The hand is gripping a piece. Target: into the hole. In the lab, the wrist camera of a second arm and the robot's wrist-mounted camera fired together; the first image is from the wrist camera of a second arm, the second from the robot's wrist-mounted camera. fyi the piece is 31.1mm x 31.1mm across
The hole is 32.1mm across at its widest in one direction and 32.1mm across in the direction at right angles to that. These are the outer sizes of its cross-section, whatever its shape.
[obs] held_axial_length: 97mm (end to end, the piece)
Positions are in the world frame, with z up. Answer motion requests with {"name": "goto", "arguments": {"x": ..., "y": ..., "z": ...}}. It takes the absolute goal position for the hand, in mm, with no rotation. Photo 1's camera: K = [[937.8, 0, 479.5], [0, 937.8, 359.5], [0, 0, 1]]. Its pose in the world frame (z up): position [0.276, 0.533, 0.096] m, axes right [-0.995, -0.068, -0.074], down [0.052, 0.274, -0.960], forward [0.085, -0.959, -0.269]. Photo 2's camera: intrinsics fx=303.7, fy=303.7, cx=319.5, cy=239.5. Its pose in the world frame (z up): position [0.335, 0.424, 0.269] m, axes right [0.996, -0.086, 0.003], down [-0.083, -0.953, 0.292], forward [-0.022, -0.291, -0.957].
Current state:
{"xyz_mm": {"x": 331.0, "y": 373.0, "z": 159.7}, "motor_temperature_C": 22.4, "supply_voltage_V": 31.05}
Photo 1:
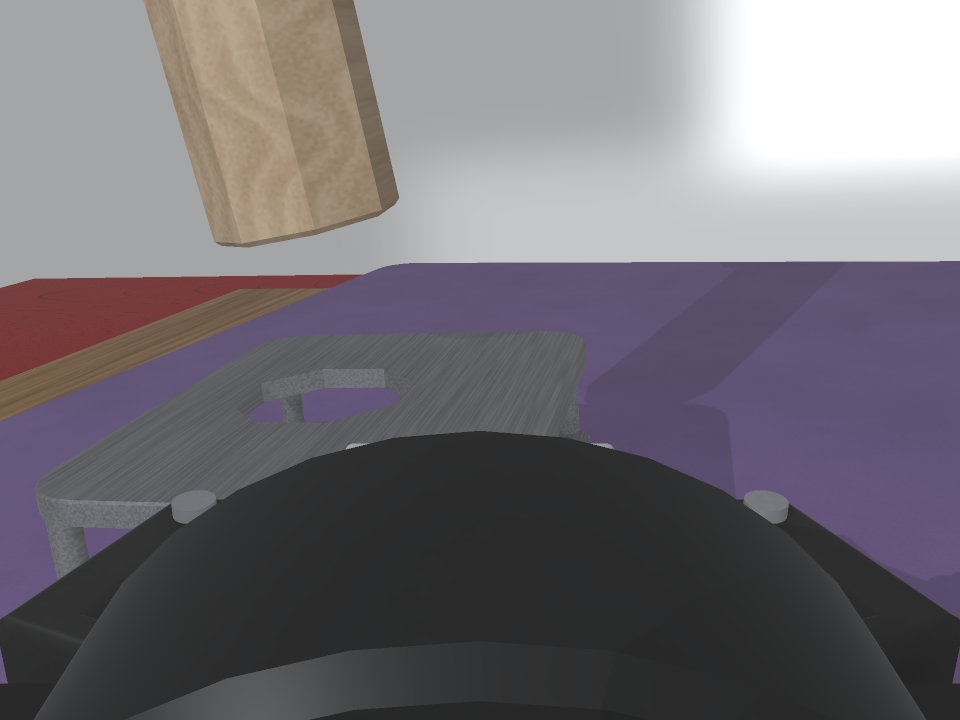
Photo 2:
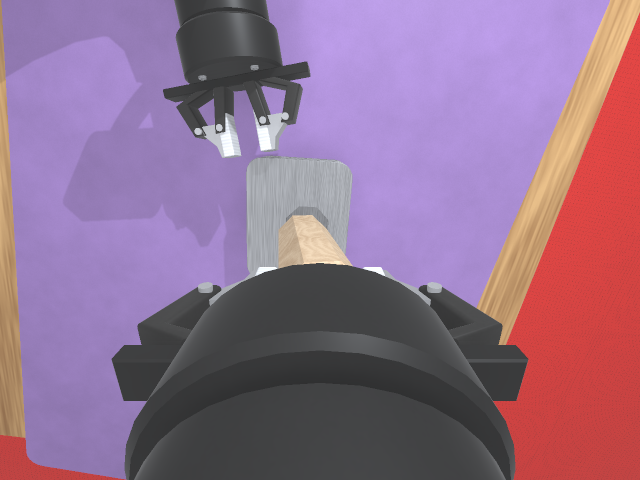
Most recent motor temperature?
22.4 C
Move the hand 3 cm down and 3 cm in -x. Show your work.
Now at {"x": 331.0, "y": 373.0, "z": 159.7}
Move by {"x": -30.0, "y": 0.0, "z": -30.0}
x: 331.0 - 30.0 = 301.0
y: 373.0 + 0.0 = 373.0
z: 159.7 - 30.0 = 129.7
=> {"name": "goto", "arguments": {"x": 301.0, "y": 373.0, "z": 129.7}}
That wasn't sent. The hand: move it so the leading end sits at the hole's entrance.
{"name": "goto", "arguments": {"x": 332.5, "y": 371.9, "z": 127.7}}
